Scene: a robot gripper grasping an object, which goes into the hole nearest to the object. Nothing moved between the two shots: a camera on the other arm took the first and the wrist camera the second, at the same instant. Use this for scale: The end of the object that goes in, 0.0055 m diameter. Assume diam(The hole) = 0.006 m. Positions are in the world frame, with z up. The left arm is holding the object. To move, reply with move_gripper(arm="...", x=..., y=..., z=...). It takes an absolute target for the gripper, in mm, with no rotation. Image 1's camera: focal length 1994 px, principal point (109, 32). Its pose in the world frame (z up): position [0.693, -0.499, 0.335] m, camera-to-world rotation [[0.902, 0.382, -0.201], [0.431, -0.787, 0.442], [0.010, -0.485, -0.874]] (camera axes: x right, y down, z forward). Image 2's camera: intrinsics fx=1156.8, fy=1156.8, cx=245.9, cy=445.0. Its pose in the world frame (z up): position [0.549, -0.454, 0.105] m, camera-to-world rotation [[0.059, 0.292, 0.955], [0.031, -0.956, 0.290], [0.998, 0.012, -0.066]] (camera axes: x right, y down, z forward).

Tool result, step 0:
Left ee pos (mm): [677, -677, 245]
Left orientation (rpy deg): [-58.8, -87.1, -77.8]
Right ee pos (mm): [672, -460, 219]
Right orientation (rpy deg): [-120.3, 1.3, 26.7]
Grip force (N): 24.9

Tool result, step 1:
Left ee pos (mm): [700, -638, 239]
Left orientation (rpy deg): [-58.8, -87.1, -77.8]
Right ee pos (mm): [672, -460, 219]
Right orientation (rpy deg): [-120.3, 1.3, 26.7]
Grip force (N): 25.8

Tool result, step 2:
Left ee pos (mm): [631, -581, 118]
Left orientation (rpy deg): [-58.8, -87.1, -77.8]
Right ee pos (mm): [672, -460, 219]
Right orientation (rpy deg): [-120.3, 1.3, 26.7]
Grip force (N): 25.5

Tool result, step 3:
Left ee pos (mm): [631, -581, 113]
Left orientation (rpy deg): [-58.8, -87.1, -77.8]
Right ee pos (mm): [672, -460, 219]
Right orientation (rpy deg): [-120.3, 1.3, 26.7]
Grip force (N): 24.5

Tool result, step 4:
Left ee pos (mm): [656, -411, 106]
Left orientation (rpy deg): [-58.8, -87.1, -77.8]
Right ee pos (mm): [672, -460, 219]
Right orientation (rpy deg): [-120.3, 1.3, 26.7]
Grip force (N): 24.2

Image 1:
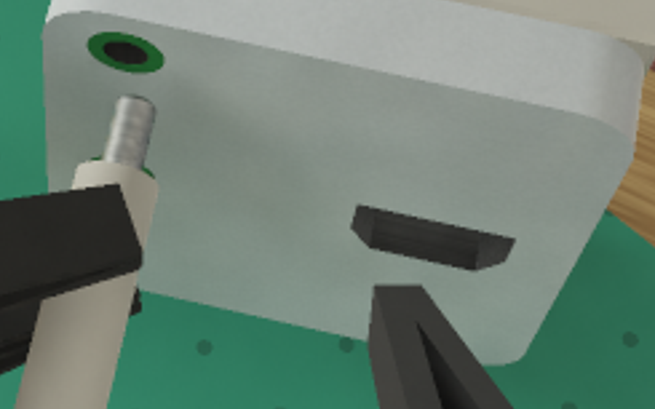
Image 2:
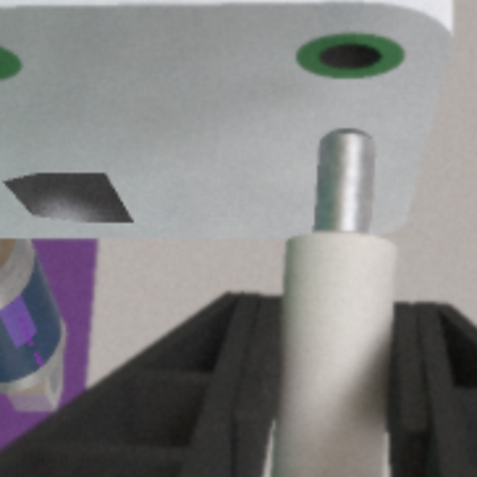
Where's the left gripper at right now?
[656, -411, 106]

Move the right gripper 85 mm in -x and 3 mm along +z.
move_gripper(arm="right", x=587, y=-460, z=222)

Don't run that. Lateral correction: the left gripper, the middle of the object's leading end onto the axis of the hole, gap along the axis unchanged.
move_gripper(arm="left", x=653, y=-412, z=106)
